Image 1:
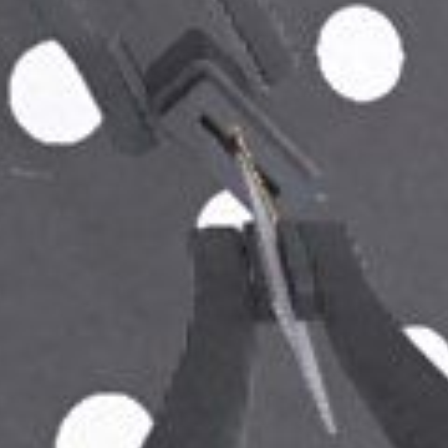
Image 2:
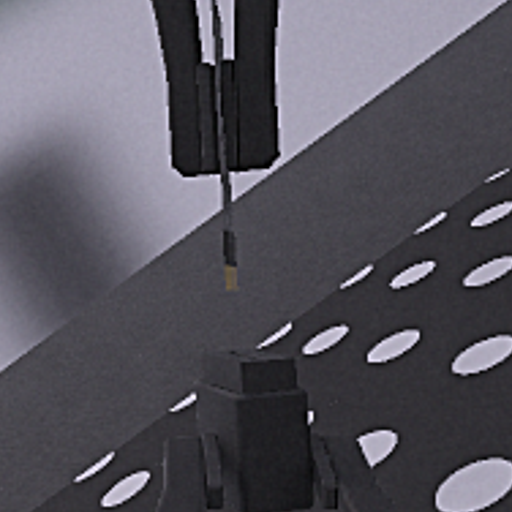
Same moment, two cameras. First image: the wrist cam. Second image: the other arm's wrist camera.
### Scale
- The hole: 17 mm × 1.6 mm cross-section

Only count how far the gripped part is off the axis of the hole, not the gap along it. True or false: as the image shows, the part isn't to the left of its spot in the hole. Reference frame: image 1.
True

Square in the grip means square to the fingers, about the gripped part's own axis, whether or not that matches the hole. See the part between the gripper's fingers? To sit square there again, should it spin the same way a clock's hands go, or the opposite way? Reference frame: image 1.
It should spin the same way as a clock's hands, by 21°.

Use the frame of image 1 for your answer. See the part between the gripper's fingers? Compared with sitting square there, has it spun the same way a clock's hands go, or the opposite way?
It has spun the opposite way to a clock's hands, by 21°.

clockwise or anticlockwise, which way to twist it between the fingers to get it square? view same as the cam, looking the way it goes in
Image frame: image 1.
clockwise

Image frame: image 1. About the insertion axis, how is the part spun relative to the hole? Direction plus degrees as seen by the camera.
CW 20°

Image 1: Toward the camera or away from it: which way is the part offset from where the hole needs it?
Toward

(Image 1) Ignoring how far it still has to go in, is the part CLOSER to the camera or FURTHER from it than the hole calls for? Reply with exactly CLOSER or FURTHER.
CLOSER
